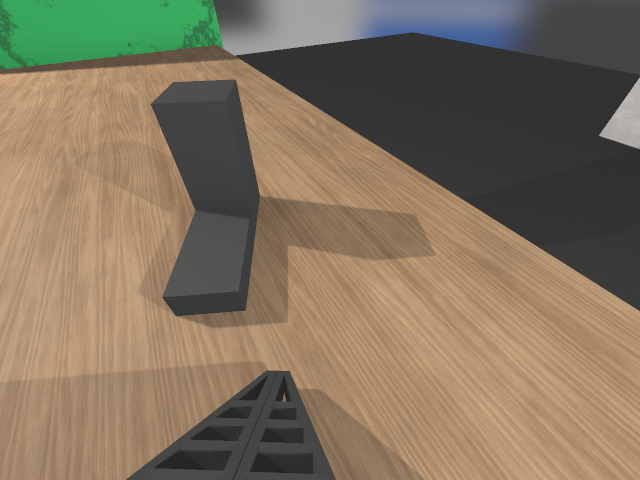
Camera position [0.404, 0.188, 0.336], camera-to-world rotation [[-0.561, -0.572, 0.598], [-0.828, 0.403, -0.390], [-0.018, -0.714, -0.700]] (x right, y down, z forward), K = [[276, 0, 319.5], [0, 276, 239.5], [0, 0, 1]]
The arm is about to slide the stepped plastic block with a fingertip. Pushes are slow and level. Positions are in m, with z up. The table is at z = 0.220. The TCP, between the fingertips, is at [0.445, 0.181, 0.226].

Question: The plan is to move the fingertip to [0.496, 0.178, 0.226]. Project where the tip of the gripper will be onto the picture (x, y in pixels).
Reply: [235, 284]

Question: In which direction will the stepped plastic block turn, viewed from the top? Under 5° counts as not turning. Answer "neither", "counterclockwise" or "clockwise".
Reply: neither
